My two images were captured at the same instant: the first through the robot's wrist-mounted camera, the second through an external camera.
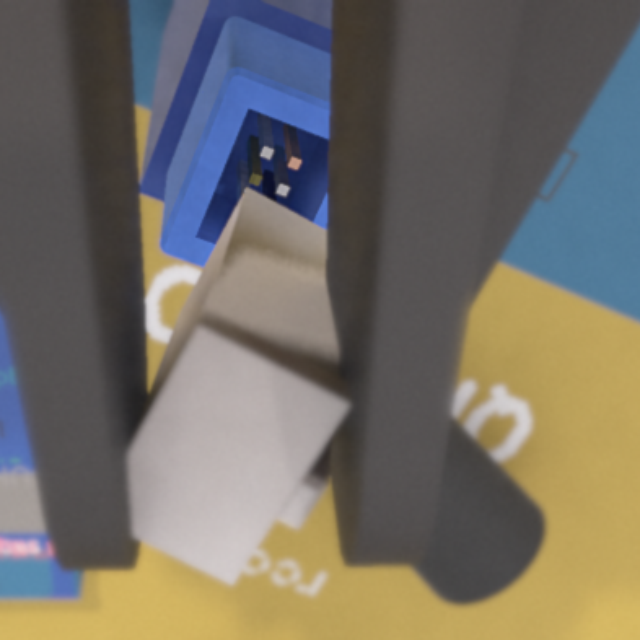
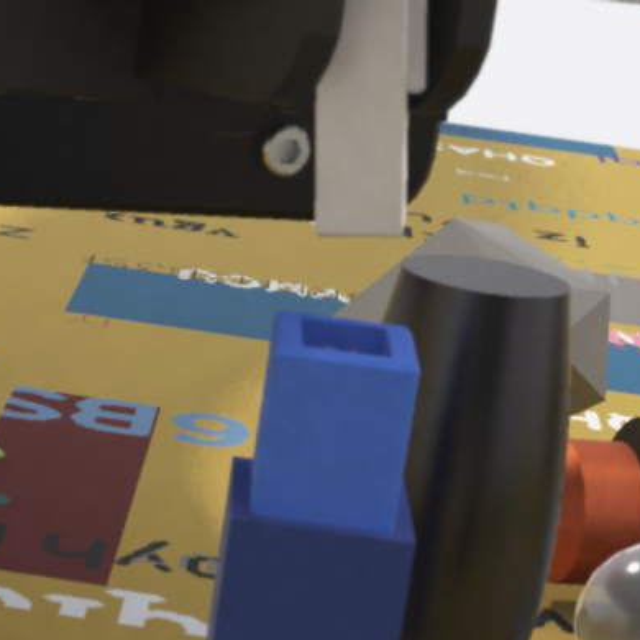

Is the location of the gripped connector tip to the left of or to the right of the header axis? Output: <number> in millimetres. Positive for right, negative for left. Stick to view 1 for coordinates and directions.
-1
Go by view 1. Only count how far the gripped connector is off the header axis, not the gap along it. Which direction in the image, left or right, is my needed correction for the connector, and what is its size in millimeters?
Right, 1 mm
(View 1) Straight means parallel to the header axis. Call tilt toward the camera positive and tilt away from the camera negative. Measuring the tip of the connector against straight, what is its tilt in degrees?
-6°
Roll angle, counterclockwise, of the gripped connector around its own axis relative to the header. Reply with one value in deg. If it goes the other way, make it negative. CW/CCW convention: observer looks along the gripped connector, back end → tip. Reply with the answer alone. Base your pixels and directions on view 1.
-5
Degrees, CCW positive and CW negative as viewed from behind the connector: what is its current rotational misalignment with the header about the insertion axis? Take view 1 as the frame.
-5°
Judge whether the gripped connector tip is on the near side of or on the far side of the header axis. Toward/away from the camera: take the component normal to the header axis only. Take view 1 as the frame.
Far side
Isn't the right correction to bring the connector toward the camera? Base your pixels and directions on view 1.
Yes
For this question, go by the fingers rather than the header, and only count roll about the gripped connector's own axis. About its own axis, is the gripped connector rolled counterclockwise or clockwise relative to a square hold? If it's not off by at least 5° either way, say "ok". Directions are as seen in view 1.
Clockwise
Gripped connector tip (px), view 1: [260, 275]
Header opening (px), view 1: [270, 193]
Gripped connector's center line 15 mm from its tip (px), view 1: [235, 379]
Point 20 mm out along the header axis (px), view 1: [283, 337]
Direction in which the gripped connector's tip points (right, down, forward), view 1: [0.11, -0.46, 0.88]
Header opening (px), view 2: [345, 337]
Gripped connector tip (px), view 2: [361, 228]
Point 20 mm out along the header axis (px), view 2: [384, 85]
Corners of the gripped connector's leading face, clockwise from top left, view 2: [322, 219], [405, 220], [401, 238], [315, 237]
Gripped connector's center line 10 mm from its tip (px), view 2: [363, 98]
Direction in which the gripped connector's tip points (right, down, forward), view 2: [0.01, 0.98, 0.22]
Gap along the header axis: 9 mm
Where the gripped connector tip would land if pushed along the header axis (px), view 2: [343, 342]
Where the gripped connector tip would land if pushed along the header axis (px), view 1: [256, 216]
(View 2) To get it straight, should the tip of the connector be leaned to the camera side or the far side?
Lean it 2° to the far side.
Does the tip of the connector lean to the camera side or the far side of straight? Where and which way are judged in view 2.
It leans to the camera side, by 2°.
